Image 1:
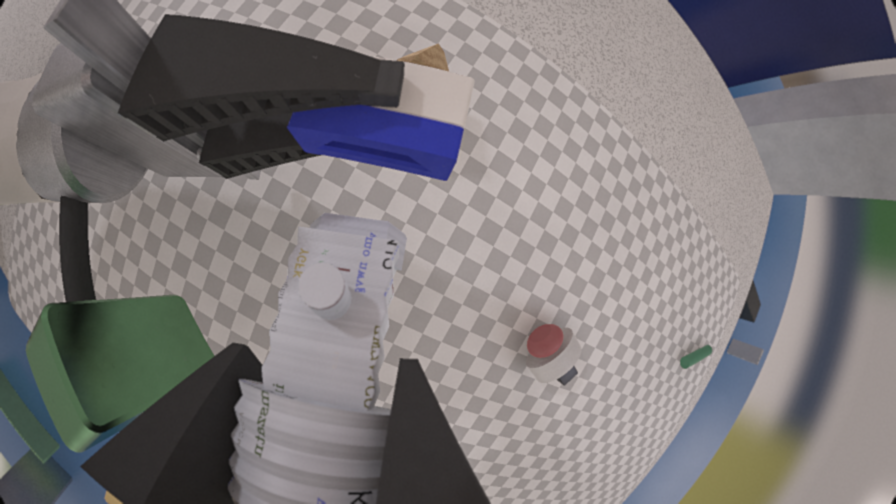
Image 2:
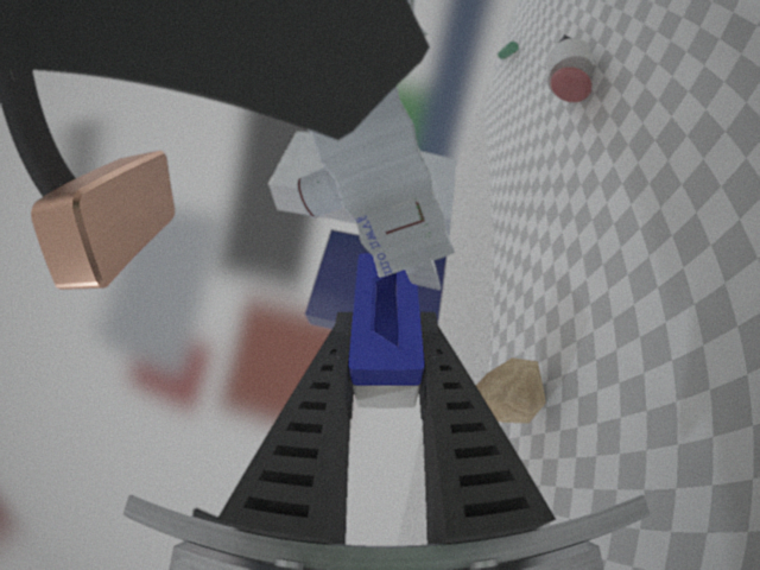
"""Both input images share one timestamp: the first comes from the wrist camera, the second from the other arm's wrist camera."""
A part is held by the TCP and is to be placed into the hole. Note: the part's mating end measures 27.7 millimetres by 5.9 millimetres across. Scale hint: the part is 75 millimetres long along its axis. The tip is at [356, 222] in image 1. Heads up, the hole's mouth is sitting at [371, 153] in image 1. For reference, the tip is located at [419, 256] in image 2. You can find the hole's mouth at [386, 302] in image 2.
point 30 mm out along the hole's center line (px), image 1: [341, 270]
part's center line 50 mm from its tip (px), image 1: [319, 417]
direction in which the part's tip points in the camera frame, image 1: [0.09, -0.90, 0.43]
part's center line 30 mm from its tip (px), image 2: [372, 139]
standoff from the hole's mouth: 16.8 mm
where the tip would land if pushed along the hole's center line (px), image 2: [415, 303]
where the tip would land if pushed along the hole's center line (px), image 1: [372, 163]

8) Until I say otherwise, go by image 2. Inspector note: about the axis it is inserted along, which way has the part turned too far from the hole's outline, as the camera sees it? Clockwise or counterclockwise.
counterclockwise

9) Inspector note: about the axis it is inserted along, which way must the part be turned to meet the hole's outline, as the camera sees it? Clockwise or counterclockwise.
clockwise

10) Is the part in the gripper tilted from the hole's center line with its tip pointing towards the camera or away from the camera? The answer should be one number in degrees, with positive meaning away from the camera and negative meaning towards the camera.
-1
